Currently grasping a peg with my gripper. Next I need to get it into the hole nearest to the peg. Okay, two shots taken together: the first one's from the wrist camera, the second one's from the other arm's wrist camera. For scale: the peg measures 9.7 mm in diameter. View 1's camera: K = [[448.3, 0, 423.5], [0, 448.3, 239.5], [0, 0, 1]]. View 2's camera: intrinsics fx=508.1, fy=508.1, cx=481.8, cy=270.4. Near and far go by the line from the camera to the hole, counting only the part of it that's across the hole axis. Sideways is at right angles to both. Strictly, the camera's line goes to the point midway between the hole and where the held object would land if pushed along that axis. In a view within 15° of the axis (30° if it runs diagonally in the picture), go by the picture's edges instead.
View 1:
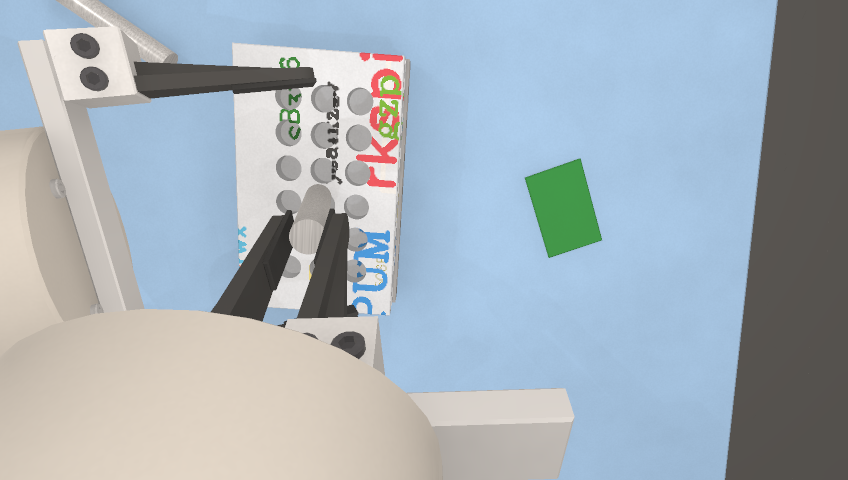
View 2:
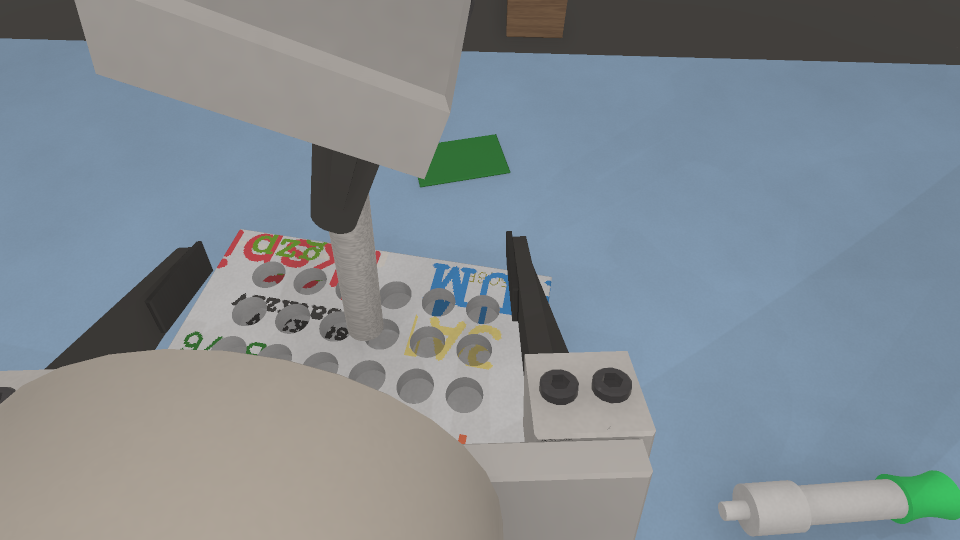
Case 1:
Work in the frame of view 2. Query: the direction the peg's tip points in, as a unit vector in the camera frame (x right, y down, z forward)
[-0.07, 0.71, 0.70]
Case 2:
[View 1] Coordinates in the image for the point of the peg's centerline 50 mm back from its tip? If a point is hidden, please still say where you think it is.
(309, 231)
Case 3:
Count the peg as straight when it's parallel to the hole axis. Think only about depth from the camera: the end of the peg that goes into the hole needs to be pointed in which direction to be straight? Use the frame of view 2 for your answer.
Away from the camera
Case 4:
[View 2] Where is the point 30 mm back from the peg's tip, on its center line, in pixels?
(353, 245)
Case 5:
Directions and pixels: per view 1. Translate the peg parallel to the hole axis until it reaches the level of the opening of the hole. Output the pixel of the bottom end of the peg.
(320, 195)
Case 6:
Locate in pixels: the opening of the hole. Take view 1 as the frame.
(322, 204)
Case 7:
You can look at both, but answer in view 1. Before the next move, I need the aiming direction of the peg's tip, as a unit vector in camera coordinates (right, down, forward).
[-0.17, -0.28, 0.94]
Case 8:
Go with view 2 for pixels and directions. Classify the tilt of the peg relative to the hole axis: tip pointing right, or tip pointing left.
Left
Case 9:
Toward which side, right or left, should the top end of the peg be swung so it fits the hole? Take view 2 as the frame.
left
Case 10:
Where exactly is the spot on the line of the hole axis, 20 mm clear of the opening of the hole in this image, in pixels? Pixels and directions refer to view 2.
(369, 295)
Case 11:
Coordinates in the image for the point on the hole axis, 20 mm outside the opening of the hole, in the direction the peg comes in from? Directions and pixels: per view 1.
(310, 214)
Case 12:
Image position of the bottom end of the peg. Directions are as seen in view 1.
(318, 196)
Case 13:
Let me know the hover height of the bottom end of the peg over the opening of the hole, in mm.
4 mm
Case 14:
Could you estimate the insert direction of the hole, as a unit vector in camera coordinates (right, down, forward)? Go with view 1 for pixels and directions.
[0.00, -0.25, 0.97]
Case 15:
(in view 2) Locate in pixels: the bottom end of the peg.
(365, 326)
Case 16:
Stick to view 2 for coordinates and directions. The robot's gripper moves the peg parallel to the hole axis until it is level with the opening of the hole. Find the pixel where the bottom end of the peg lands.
(368, 333)
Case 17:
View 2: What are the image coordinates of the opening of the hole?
(381, 333)
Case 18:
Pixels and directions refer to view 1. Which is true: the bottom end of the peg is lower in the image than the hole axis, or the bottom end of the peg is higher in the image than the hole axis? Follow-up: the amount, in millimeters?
Higher, 4 mm
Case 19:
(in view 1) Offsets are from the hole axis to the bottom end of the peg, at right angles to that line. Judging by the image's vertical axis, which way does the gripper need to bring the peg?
Down
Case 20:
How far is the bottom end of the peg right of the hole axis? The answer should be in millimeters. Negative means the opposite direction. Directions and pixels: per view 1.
0
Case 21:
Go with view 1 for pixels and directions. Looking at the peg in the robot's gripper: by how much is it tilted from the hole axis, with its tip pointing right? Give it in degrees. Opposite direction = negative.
-10
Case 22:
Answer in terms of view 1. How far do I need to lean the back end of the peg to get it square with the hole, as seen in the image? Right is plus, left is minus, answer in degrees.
-10°
